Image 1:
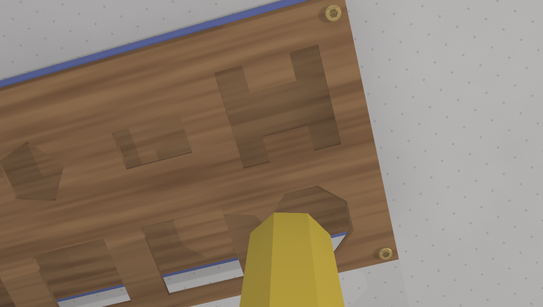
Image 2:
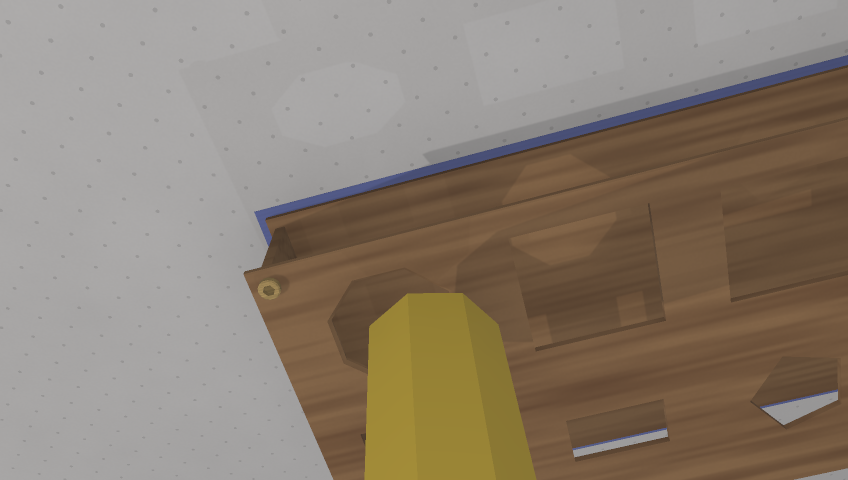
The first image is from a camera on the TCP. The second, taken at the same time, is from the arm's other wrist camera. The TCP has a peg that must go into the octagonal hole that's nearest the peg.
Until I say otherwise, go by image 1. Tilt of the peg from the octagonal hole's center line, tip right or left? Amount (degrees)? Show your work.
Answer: Tip at (289, 249)
30 mm back along its center line: (290, 291)
If it were straight, that would be at (292, 294)
The difference has a component of 1.5 px left
At about 2.85 px/mm, that's 1.5 / 2.85 = 0.5 mm
Its rear end leans asin(0.5 / 30) = 1° that way, so its tip points right
=> right, 1 degree

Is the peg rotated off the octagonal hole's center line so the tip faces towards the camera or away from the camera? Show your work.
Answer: If it were straight, the peg would be seen about 31° from end-on
It's seen about 29° from end-on
Its rear end leans 31 - 29 = 2° towards the camera, so its tip points away from the camera
=> away

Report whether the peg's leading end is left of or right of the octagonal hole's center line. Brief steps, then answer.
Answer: Tip at (289, 249), octagonal hole at (310, 225)
Gap along the axis ≈ 14.2 mm
Pushed straight in, it lands at (288, 232)
Its miss has a component of 22.6 px left
Scale that way ≈ 2.27 px/mm
Offset = 22.6 / 2.27 = 10.0 mm
=> left

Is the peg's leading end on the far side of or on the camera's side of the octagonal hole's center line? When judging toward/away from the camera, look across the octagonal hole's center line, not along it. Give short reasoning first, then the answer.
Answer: Image 1: tip at (289, 249), octagonal hole at (310, 225)
Image 2: tip at (433, 347), octagonal hole at (396, 328)
Let g be the gap along the axis, d the offset away from image 1's camera, and s the offset to the right in image 1
s ≈ -9.9 mm
In image 1 it looks 8.3 mm out along the axis: 0.48 g + 0.88 d + 0.04 s = 8.3
In image 2 it looks 4.8 mm out along the axis: 0.55 g - 0.83 d + 0.12 s = 4.8
Solving: g = 14.2 mm, d = 2.2 mm
=> far side
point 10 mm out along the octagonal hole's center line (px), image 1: (312, 236)
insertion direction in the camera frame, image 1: [0.01, -0.33, 0.94]
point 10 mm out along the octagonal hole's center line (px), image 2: (396, 348)
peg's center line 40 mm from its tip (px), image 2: (445, 462)
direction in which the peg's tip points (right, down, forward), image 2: [-0.05, -0.47, 0.88]
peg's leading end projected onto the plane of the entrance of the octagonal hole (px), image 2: (431, 317)
